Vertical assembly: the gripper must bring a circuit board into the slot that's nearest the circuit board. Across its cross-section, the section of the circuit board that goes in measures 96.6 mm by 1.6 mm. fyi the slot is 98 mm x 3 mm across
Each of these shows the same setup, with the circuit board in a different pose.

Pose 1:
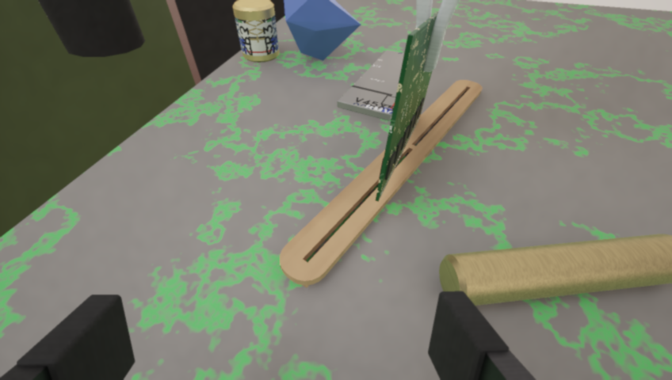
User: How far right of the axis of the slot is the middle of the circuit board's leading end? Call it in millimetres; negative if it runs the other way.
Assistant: 13.6

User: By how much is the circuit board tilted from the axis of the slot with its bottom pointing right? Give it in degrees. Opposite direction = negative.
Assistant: -1

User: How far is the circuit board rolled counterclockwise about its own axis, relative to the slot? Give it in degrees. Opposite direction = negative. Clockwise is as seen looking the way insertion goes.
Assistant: 13

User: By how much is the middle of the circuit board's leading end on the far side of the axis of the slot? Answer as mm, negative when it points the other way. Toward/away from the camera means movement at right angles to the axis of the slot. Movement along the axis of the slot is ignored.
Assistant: 32.1

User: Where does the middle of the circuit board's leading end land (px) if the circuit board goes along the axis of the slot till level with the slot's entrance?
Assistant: (399, 160)

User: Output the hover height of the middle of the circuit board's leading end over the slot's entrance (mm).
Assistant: 6.3 mm

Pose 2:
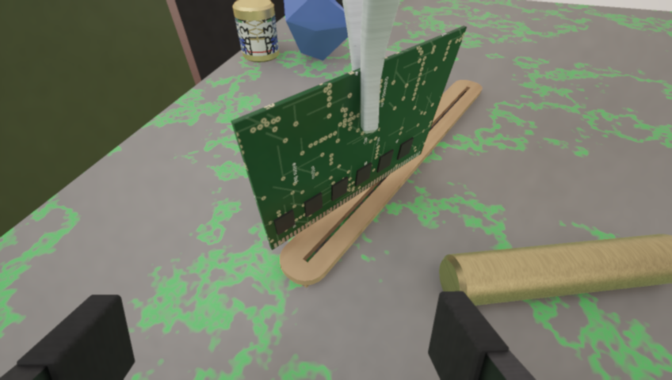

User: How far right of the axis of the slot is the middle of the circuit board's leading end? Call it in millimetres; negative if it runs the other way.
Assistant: -5.9

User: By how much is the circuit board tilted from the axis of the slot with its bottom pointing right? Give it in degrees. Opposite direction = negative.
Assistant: -2

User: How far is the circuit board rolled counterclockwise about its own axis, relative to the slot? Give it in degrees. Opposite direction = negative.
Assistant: -14

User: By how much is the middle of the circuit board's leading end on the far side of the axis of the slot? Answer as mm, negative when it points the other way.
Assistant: -5.4

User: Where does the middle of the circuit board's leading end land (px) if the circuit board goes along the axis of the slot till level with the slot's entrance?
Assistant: (355, 200)

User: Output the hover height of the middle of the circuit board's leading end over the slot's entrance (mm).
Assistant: 4.3 mm

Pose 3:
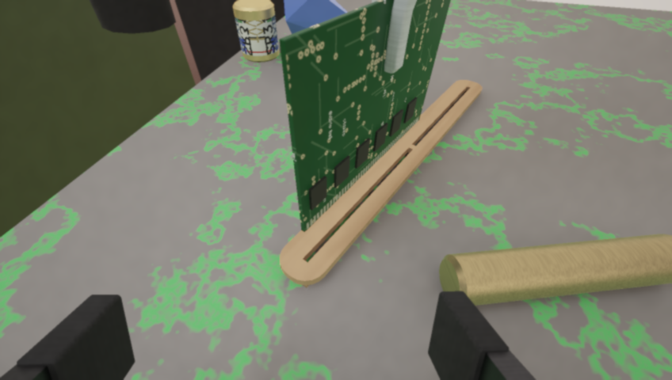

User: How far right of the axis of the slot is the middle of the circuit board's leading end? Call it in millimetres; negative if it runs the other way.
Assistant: 0.0

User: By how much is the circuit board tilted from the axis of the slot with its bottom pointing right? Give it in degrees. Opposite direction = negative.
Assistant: 0

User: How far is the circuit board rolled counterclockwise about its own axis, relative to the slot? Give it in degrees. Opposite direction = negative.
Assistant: 0

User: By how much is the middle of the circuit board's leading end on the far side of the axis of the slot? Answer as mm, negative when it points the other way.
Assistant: 0.0

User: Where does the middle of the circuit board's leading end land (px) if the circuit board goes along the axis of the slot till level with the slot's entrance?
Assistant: (367, 194)

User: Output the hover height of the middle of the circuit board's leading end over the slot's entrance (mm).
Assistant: 20.0 mm

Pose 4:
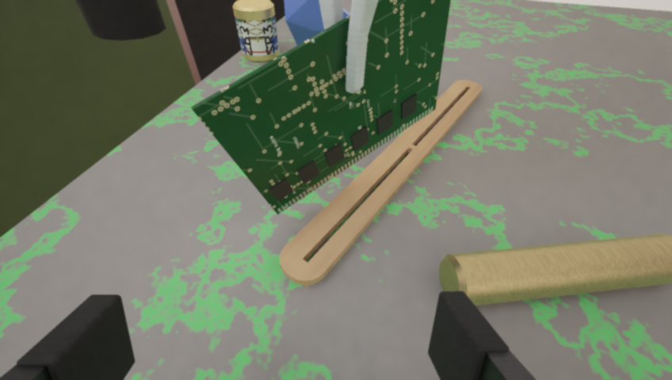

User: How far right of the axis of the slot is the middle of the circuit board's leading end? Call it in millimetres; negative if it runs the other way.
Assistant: -6.3

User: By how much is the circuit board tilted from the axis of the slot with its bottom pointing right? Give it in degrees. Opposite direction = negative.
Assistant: 10

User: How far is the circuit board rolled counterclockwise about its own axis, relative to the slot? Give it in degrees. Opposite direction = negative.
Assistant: -21

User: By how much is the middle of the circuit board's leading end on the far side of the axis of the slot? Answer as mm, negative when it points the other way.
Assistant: 8.3

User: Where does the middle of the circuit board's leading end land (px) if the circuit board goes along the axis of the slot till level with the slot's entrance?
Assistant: (357, 181)

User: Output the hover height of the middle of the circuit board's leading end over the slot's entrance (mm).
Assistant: 15.9 mm
